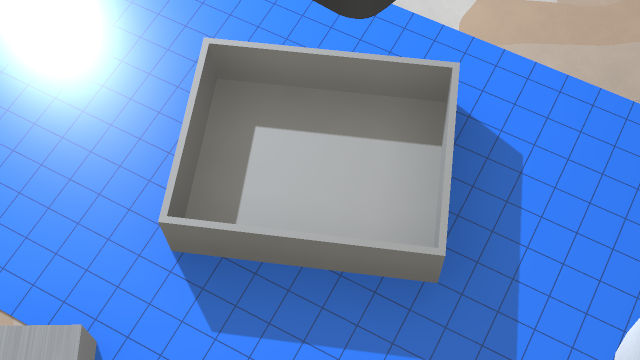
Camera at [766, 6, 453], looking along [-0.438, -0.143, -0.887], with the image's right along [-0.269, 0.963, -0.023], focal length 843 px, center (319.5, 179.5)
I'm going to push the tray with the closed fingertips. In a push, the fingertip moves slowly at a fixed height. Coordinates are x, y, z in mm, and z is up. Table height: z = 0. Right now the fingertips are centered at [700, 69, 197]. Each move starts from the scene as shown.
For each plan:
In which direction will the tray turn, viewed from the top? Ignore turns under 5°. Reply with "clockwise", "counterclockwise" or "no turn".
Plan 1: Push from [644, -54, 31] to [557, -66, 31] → no turn
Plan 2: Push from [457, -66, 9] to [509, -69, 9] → no turn
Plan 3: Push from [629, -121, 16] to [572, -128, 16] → clockwise
